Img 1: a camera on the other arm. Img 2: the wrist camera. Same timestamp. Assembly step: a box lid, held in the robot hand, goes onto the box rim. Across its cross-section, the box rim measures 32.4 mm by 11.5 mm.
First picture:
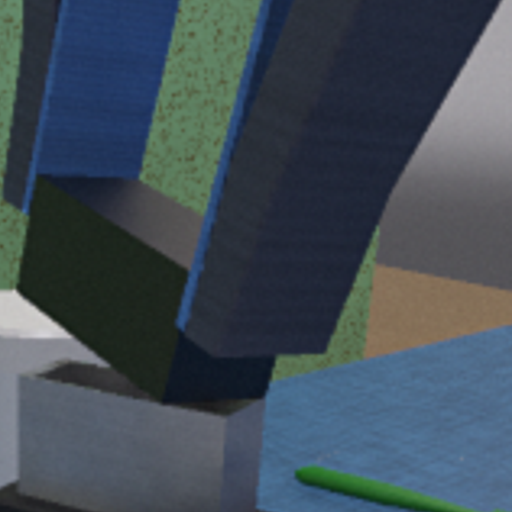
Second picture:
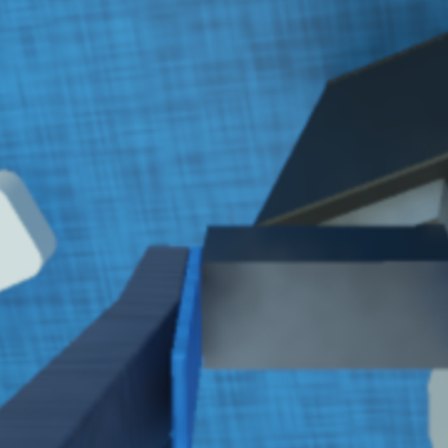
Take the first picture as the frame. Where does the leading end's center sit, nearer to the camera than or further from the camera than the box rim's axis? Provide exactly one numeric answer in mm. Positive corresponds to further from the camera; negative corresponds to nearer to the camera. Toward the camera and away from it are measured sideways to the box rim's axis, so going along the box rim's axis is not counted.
+5.7

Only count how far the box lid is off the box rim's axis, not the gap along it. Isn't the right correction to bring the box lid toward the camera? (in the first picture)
Yes

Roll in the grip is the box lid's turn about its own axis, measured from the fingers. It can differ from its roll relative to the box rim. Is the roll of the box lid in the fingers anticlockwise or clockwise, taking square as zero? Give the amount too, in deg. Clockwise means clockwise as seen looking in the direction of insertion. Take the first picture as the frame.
anticlockwise, 1 degree

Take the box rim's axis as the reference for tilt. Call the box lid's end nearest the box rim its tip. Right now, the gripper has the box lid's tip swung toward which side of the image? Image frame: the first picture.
Left

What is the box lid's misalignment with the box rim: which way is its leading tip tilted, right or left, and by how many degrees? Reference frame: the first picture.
Left, 10 degrees

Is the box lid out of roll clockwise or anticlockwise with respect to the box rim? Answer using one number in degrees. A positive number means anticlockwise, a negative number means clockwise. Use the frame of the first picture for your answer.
-25

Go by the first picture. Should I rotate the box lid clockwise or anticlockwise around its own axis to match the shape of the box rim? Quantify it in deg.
anticlockwise, 25 degrees

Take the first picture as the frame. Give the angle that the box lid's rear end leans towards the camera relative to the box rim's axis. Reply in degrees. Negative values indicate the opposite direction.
+6

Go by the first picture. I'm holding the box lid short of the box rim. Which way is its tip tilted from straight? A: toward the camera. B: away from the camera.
B
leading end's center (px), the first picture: x=134, y=344
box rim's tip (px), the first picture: x=139, y=385
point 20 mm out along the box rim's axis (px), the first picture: x=145, y=235
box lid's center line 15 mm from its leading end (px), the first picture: x=158, y=238
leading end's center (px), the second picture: x=325, y=274
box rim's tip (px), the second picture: x=360, y=279
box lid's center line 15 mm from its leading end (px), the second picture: x=328, y=310
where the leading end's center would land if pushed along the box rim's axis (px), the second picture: x=329, y=263
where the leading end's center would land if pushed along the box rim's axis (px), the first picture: x=133, y=374
